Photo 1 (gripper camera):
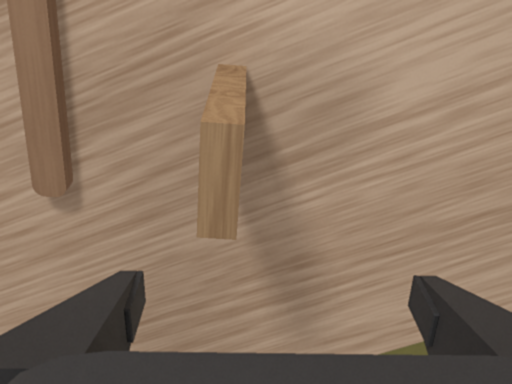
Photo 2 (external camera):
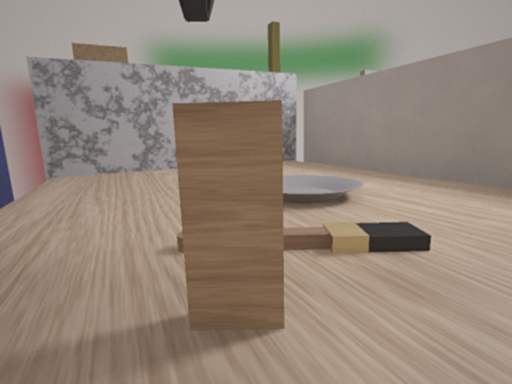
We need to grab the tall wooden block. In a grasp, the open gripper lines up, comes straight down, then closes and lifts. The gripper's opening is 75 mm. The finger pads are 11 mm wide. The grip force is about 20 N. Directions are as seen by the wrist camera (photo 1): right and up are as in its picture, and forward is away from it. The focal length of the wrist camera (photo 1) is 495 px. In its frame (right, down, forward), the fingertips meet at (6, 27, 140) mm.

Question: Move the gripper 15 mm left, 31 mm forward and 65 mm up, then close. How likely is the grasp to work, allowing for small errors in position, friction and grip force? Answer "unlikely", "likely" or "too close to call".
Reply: unlikely
